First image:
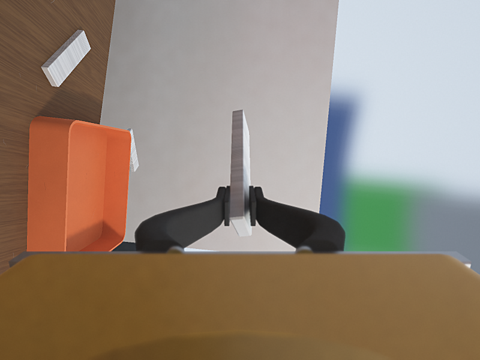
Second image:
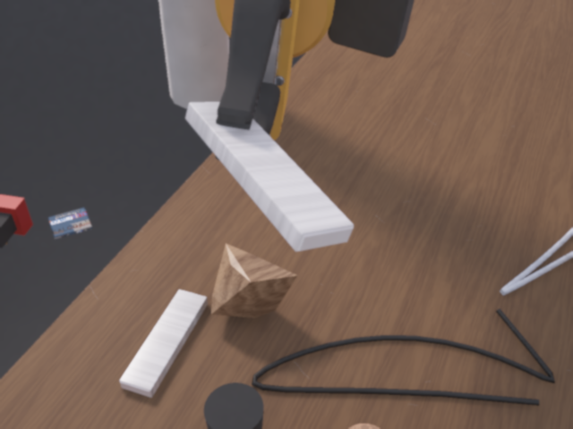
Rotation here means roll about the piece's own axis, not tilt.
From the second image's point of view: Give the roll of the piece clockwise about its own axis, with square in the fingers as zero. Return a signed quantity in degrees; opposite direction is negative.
+12
